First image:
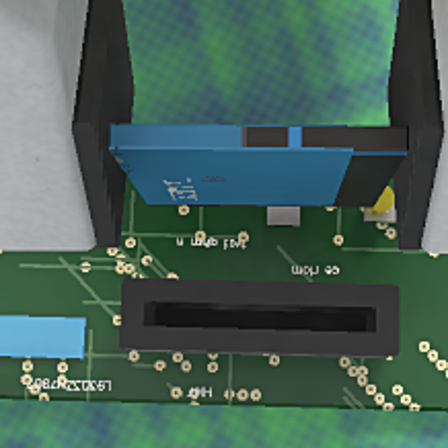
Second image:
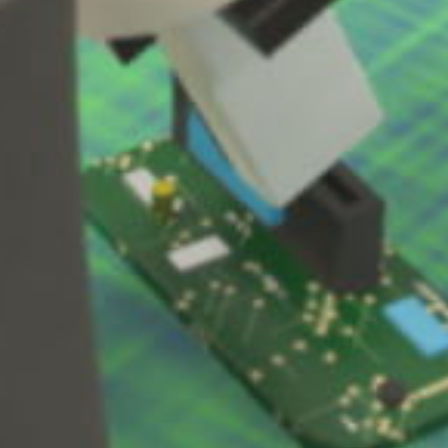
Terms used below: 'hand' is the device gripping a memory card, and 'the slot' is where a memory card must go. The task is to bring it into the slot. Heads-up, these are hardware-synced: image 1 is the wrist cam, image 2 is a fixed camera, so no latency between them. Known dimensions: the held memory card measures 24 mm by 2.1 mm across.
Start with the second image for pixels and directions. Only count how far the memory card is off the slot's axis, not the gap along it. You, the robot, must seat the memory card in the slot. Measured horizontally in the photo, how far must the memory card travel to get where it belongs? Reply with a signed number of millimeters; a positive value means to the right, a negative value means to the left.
+10.5 mm

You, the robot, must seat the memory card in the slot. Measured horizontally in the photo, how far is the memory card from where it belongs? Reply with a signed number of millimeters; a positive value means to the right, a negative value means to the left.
-10.5 mm

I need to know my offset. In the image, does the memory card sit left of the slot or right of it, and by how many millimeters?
Left of it, 10.5 mm

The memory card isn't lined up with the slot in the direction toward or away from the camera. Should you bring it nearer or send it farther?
Farther

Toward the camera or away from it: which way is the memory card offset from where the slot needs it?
Toward
